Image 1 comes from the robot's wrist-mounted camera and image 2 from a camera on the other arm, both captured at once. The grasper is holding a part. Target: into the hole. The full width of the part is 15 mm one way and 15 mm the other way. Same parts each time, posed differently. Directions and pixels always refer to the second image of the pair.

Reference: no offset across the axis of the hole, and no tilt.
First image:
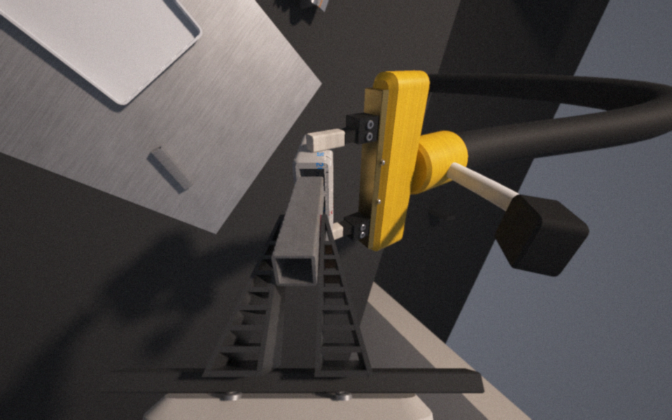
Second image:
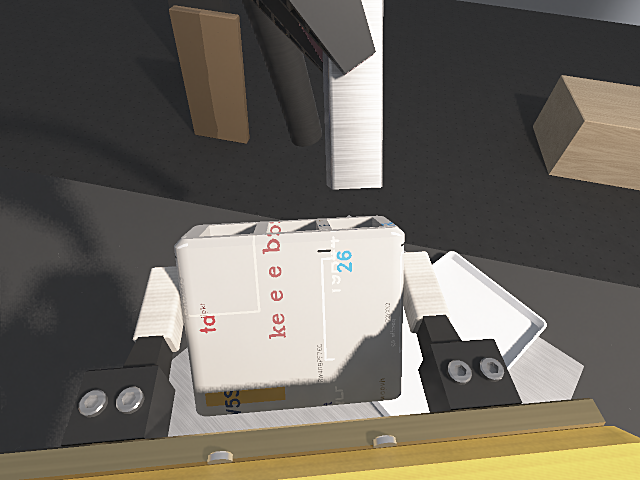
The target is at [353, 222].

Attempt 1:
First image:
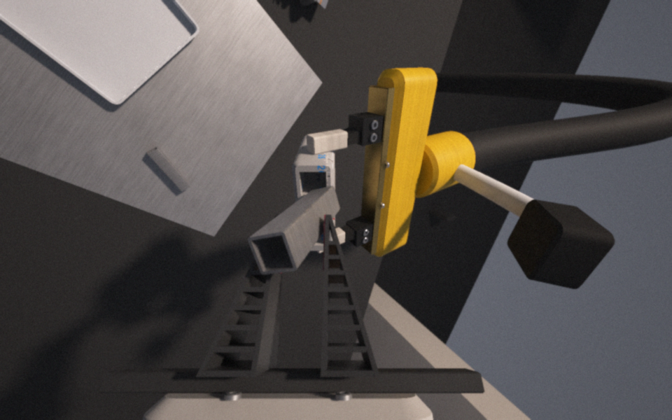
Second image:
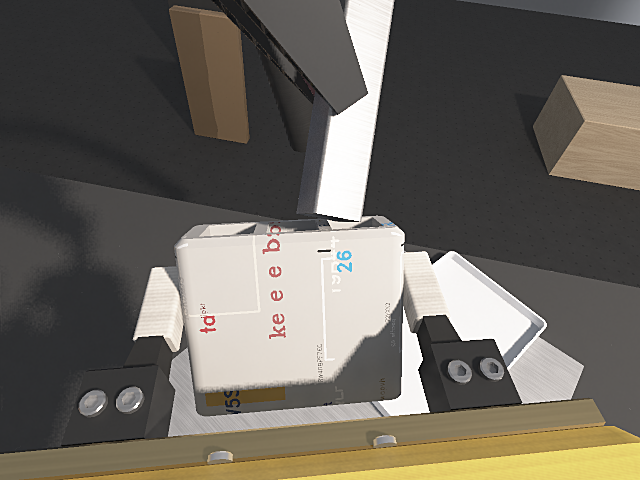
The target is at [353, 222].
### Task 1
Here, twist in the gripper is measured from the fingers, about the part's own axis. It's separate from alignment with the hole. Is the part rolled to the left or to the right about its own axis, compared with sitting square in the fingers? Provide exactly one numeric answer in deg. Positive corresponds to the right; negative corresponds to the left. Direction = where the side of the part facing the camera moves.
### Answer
16

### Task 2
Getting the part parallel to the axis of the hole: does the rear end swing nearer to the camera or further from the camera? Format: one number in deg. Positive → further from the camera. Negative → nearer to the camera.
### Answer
-16

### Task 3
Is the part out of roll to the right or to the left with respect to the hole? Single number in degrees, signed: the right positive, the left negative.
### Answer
17

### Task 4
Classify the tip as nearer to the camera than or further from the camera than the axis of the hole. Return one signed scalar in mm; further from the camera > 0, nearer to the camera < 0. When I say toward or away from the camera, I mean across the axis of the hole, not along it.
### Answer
-8.0
